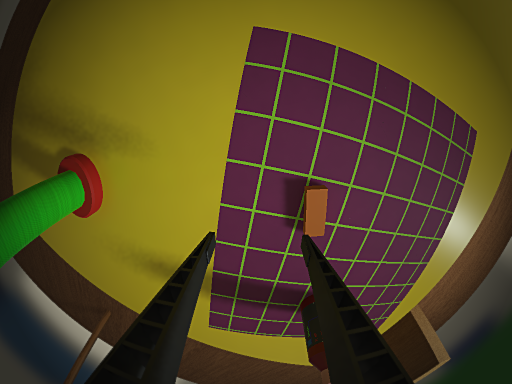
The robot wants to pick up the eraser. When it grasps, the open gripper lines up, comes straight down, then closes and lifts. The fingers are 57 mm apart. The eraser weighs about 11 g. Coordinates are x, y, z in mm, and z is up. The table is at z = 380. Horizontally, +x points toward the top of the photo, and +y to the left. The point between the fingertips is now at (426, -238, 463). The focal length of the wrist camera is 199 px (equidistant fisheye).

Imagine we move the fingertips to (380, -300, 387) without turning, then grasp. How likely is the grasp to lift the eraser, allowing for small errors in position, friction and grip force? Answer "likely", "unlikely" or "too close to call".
too close to call

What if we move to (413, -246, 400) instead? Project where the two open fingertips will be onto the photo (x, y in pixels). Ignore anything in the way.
(237, 214) and (296, 216)

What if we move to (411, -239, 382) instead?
(233, 208) and (287, 209)

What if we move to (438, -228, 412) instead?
(215, 194) and (280, 196)

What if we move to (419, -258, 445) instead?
(246, 233) and (321, 234)
